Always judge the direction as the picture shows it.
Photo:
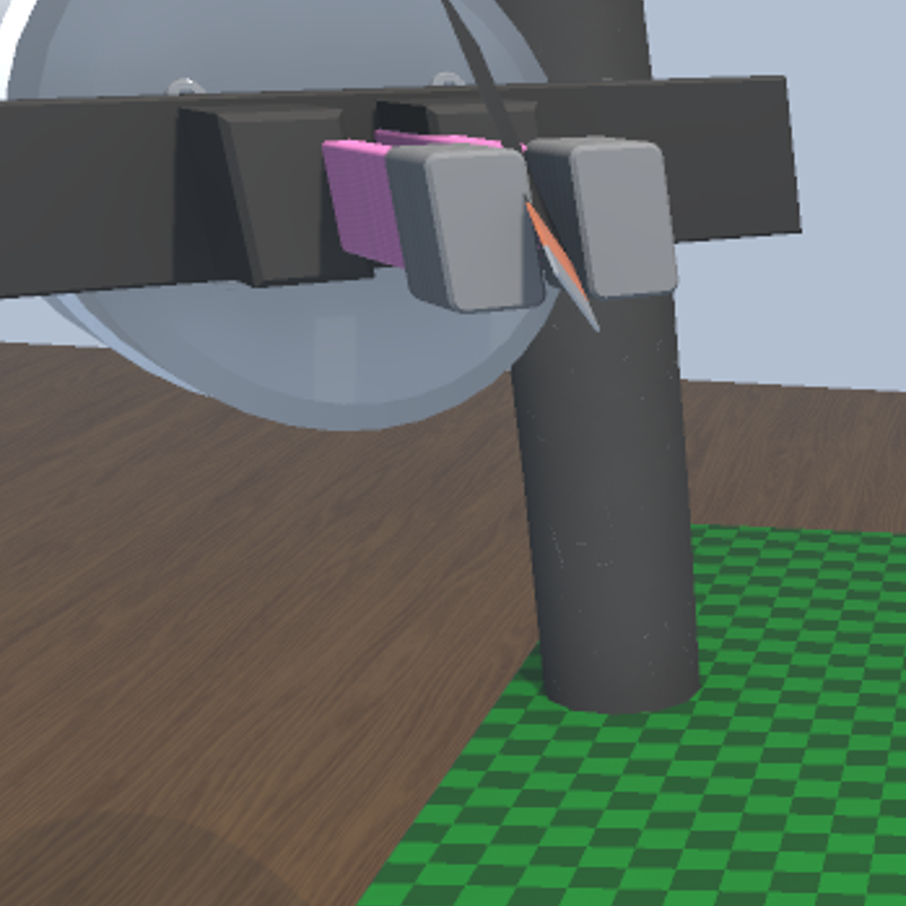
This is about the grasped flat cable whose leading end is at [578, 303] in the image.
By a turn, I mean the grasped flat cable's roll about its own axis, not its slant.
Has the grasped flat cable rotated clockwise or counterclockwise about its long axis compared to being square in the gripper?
counterclockwise
